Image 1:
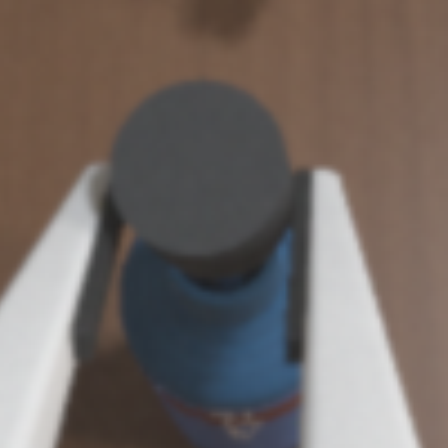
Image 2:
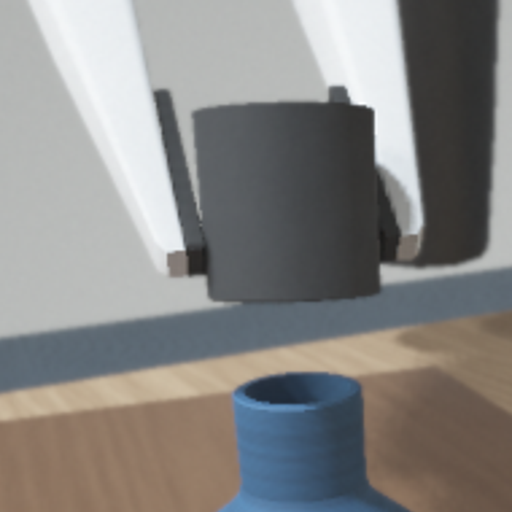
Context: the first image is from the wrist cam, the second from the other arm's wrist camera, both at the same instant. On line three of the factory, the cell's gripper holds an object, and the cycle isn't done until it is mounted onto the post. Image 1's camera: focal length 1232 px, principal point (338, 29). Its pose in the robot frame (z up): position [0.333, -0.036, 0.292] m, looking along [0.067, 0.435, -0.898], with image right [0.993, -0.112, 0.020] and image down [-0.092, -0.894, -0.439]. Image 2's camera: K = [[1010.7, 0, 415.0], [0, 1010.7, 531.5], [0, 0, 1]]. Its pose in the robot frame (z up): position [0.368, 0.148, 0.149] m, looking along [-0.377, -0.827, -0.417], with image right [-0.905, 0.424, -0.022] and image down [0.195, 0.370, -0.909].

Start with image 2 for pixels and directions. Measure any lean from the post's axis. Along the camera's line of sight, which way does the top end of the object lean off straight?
Away from the camera
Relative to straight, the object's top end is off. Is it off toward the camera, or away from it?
away
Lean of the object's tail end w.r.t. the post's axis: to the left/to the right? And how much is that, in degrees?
0 degrees
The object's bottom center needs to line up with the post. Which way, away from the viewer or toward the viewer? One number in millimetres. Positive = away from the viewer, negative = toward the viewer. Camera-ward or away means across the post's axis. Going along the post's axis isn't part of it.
2.8
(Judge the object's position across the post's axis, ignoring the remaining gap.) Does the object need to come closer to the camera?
No.
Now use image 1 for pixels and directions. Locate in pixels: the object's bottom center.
(217, 199)
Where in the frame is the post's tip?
(222, 245)
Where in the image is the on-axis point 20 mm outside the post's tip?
(213, 204)
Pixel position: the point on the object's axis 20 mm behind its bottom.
(200, 169)
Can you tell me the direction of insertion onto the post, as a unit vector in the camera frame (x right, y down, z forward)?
[-0.02, 0.44, 0.90]
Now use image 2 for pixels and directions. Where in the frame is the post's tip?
(297, 388)
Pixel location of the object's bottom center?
(295, 296)
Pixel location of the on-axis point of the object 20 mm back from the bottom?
(285, 132)
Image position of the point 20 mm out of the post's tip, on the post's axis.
(286, 240)
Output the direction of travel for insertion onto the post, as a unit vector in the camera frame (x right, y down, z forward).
[0.02, 0.91, 0.42]
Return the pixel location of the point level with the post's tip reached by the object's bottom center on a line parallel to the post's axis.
(302, 394)
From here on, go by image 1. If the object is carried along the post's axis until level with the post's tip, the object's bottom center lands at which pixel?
(223, 227)
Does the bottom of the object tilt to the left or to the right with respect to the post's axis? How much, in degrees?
right, 4 degrees
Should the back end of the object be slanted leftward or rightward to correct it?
It should be slanted rightward.
